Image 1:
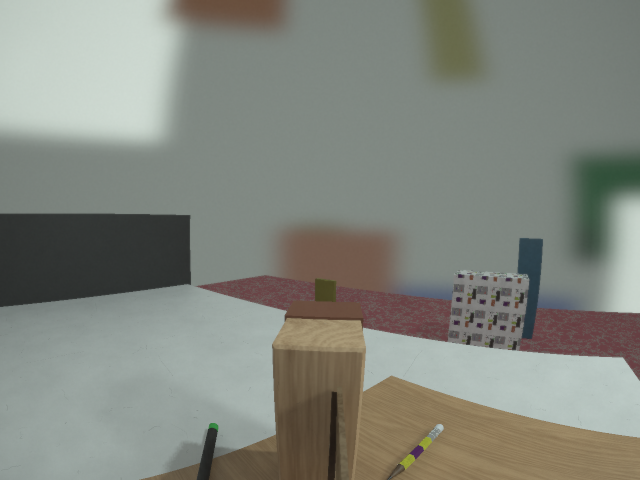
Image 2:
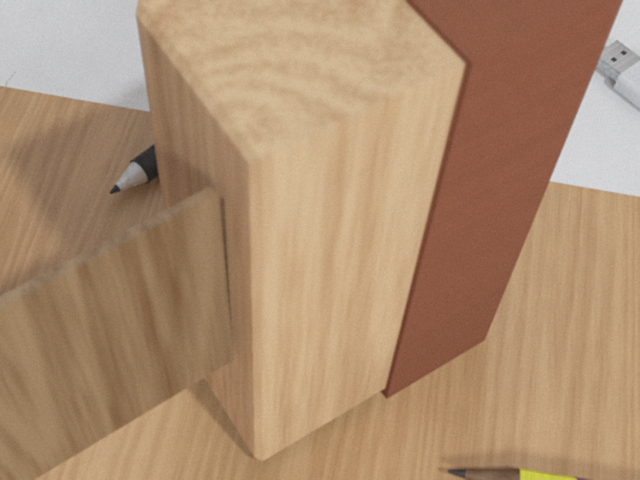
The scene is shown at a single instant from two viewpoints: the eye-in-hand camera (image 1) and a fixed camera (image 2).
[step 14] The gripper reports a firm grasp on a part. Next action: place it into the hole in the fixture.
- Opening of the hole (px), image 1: (333, 442)
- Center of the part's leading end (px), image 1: (338, 437)
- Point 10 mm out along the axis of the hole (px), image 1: (332, 455)
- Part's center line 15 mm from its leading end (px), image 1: (339, 457)
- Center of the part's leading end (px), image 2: (224, 283)
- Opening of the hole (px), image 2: (224, 282)
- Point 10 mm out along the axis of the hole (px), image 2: (181, 305)
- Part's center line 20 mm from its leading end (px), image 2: (136, 333)
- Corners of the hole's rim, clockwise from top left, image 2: (213, 184), (224, 199), (233, 358), (224, 346)
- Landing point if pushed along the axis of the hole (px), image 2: (230, 280)
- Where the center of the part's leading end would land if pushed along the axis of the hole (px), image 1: (338, 436)

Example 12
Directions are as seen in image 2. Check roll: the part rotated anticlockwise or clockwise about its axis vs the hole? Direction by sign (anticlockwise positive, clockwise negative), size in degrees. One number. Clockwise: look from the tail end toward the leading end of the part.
2

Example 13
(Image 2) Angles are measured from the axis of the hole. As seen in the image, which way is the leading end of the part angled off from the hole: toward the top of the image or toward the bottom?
top

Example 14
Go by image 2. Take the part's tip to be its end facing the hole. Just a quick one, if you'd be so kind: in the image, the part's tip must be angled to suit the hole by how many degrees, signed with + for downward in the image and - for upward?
+2°

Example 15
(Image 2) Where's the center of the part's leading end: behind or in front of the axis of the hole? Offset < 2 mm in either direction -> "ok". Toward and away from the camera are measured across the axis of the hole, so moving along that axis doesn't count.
In front

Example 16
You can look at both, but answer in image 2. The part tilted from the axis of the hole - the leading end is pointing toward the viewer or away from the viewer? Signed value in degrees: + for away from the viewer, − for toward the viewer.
1

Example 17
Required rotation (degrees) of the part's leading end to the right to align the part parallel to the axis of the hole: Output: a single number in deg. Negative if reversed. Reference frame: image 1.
2

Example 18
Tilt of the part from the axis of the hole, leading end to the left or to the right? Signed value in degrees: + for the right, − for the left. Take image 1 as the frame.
-2
